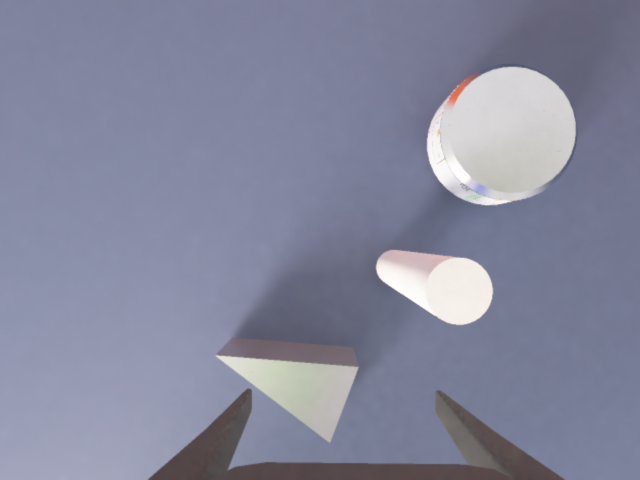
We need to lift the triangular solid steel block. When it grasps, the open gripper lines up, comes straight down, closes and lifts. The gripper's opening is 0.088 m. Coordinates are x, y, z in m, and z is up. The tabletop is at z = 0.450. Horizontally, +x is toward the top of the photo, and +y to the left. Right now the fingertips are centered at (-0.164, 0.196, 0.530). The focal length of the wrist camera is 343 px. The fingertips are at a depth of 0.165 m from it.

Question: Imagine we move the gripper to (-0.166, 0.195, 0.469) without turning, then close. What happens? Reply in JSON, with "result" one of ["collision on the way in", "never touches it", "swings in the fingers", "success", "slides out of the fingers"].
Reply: {"result": "collision on the way in"}
